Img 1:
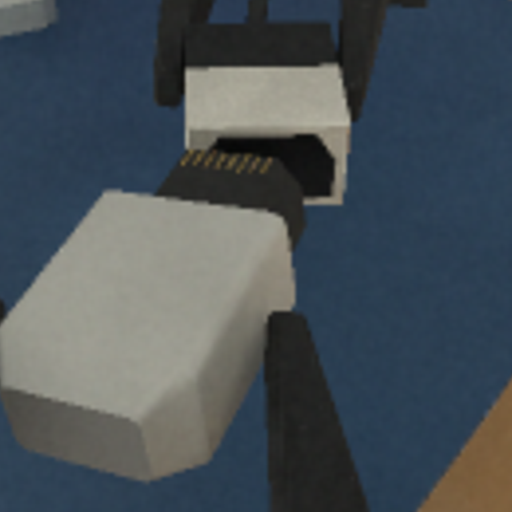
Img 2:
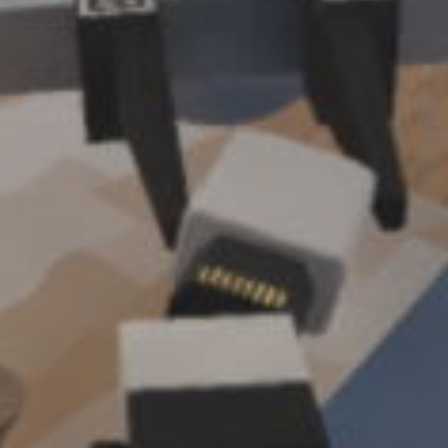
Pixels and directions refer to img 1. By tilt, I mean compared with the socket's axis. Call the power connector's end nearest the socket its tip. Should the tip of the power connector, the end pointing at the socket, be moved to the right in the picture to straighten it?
No
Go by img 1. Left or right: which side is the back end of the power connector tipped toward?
Left
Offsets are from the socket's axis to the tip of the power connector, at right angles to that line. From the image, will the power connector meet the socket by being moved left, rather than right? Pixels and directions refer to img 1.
No
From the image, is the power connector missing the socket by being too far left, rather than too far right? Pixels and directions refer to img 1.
Yes
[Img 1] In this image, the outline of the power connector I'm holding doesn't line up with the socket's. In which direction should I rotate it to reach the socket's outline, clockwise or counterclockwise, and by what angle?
Clockwise, 10°.
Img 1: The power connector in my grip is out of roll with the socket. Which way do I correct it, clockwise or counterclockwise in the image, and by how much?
Clockwise, by 10°.
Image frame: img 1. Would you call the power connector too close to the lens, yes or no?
Yes
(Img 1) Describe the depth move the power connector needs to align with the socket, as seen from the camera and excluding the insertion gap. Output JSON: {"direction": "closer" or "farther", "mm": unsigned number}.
{"direction": "farther", "mm": 2.1}
